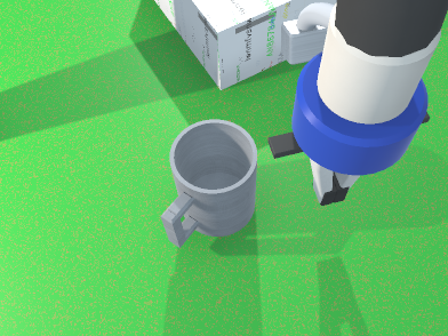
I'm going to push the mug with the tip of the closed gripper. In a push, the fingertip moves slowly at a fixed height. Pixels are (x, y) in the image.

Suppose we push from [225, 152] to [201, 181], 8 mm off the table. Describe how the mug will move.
It slides, and turns counterclockwise by about 30° (seen from above).
